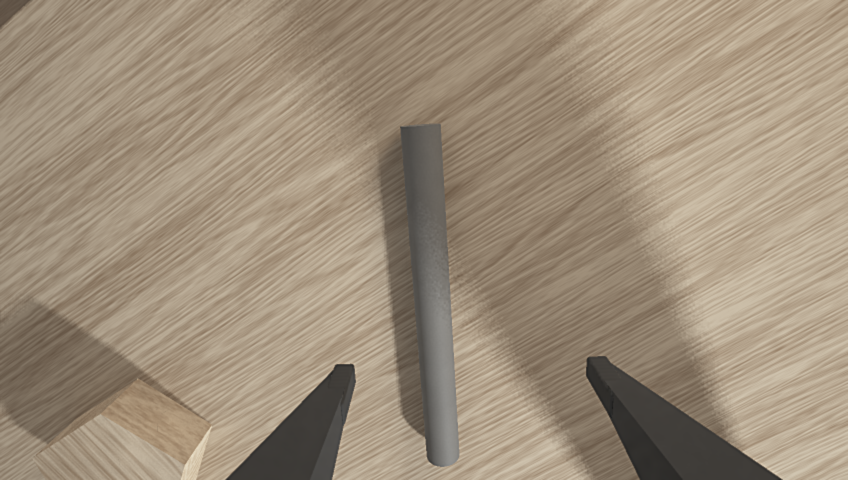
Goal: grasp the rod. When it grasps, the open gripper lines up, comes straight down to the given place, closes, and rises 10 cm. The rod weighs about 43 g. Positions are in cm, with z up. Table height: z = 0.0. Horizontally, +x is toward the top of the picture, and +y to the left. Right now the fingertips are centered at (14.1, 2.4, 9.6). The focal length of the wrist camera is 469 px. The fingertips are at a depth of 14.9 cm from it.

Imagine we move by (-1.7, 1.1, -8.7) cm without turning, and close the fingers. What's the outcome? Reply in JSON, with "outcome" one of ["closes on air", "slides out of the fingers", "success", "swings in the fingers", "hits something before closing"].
{"outcome": "success"}
